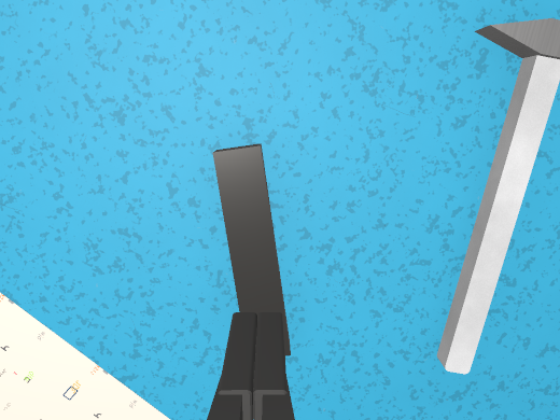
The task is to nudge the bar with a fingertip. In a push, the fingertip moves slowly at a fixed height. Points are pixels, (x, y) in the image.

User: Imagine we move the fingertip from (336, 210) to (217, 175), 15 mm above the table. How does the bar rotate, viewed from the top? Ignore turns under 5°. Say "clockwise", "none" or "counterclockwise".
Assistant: counterclockwise
